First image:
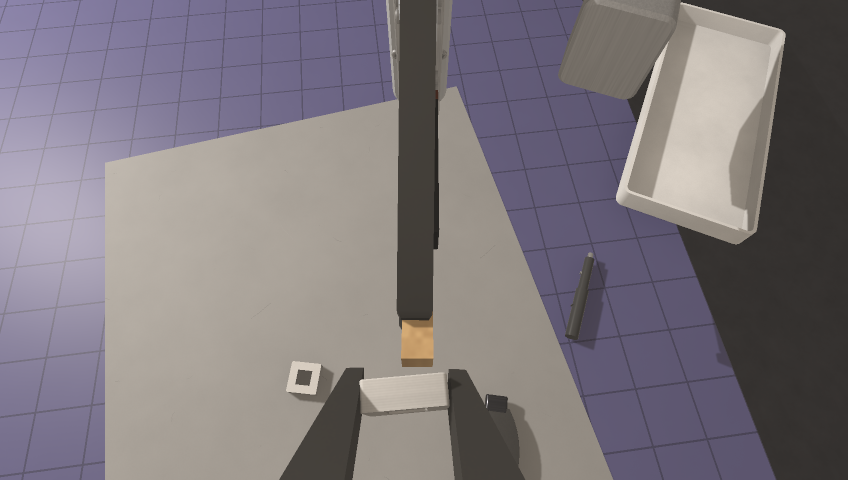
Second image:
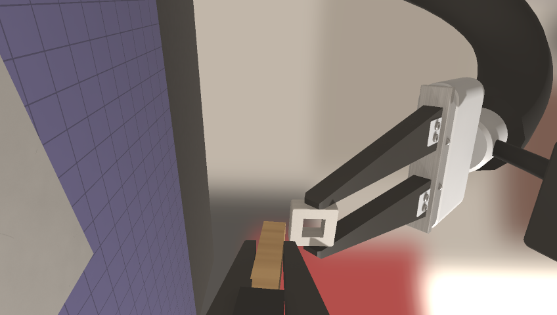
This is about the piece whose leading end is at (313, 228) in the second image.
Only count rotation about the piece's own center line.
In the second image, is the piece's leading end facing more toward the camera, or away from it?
Toward
